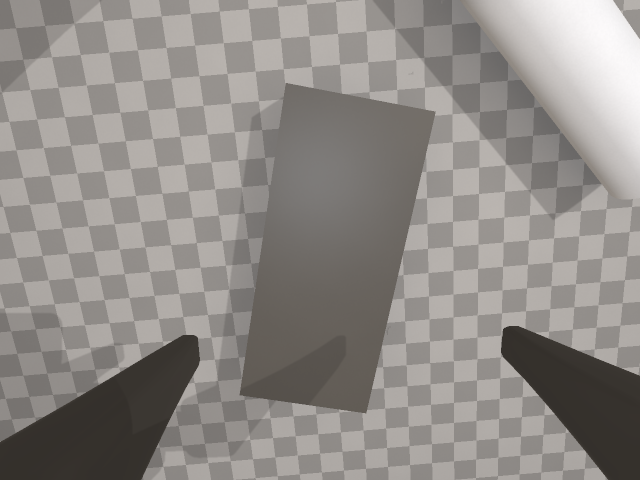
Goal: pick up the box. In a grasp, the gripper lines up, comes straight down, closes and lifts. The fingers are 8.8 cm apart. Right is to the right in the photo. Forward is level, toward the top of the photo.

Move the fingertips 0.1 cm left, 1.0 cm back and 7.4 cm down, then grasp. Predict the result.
It's held firmly, and lifts cleanly.

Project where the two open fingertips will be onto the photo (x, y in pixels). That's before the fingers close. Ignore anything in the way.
[243, 292] and [423, 287]

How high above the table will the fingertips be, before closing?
0.8 cm

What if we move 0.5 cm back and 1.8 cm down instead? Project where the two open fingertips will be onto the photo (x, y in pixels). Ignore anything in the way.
[215, 337] and [474, 330]

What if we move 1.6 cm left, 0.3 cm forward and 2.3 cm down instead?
[171, 309] and [425, 302]

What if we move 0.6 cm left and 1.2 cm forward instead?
[174, 310] and [485, 302]

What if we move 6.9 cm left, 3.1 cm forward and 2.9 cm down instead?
[16, 226] and [273, 220]

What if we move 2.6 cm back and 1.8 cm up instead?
[185, 475] and [524, 464]

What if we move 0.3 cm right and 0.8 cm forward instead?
[205, 323] and [514, 315]

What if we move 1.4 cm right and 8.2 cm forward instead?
[235, 38] and [594, 32]
